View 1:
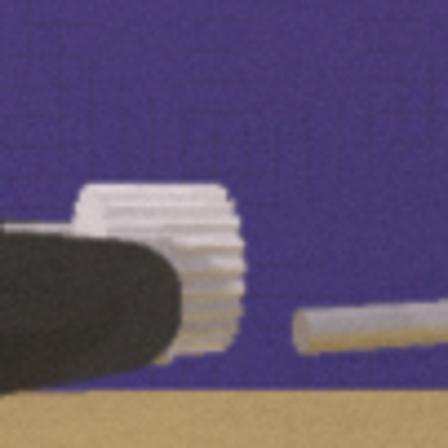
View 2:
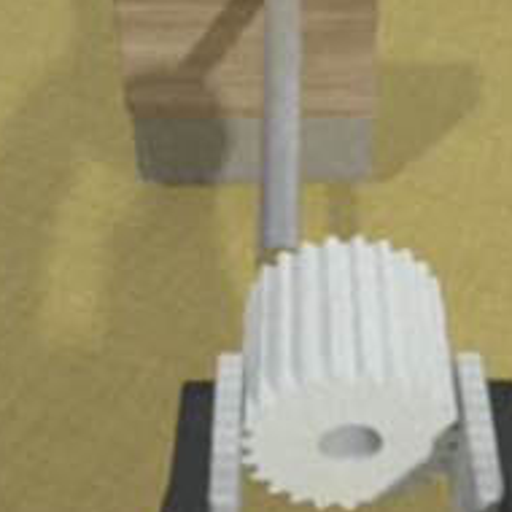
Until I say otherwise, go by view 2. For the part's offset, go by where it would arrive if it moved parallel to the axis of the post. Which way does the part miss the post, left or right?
right

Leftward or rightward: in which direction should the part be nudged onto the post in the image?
Leftward

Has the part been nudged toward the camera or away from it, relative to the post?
Toward it

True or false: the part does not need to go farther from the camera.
False

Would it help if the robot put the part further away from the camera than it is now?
Yes
